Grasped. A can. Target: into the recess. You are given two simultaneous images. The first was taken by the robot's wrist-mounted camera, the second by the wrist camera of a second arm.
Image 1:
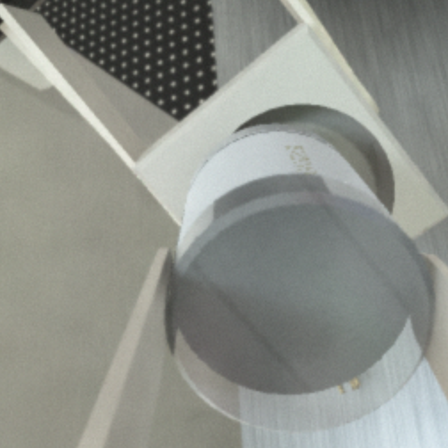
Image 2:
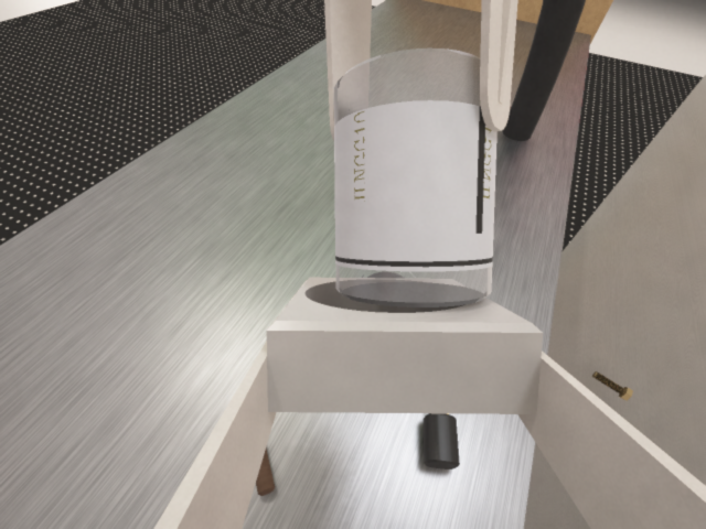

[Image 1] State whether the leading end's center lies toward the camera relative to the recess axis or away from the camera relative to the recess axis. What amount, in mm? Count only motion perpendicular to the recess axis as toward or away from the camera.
0.4 mm away

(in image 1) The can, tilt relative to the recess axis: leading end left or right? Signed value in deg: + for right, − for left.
-1.3

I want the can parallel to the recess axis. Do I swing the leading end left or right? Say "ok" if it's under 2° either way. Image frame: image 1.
ok

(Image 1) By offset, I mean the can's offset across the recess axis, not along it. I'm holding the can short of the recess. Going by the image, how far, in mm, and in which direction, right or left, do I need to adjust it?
10.2 mm, right

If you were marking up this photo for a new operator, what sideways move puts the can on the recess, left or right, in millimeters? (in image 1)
Right, 10.2 mm
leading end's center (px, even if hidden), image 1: (271, 206)
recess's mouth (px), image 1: (299, 197)
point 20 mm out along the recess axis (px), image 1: (305, 217)
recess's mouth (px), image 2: (386, 292)
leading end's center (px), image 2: (410, 292)
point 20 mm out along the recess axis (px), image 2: (387, 243)
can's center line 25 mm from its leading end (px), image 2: (411, 229)
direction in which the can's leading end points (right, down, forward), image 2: [0.00, 1.00, 0.10]
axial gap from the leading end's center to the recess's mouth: 0.9 mm
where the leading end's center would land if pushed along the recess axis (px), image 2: (410, 294)
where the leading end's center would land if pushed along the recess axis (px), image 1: (271, 205)
